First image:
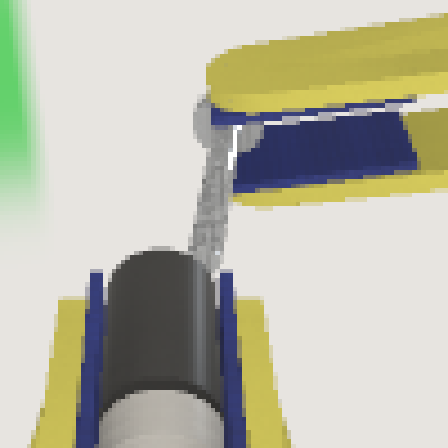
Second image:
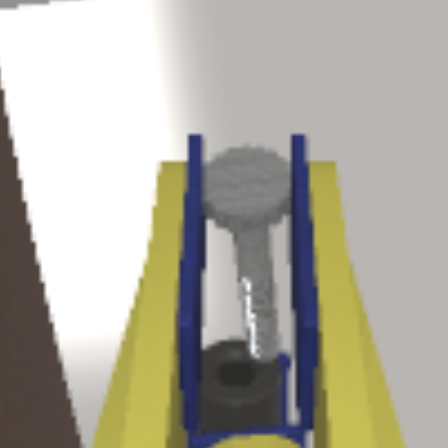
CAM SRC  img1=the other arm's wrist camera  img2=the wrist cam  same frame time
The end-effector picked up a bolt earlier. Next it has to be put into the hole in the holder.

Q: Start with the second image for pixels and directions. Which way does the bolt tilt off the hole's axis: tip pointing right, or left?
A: Right
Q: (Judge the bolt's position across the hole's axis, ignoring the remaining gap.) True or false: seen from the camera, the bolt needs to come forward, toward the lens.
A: False
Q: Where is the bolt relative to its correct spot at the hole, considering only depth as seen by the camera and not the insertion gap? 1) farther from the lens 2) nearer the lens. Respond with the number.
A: 2
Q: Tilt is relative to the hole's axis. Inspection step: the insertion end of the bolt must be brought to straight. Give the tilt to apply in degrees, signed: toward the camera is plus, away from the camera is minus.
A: 9°
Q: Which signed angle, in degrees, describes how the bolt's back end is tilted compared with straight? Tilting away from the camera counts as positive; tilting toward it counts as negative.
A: -9°
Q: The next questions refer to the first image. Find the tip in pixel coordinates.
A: (203, 263)
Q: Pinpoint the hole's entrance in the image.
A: (161, 290)
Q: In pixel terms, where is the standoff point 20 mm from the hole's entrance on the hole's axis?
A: (161, 207)
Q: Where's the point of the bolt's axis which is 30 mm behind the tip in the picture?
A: (224, 142)
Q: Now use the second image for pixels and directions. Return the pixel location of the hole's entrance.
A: (236, 369)
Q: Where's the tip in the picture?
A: (263, 348)
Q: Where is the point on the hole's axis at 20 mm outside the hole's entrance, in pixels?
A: (235, 279)
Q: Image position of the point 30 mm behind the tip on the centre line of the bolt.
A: (250, 220)
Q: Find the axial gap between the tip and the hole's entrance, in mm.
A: 10.8 mm
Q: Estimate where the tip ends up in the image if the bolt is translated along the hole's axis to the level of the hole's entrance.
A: (263, 395)
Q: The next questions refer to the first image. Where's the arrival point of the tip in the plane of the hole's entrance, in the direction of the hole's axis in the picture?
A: (206, 310)
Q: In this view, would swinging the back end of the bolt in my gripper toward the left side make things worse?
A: No
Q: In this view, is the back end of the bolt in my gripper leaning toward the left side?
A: No
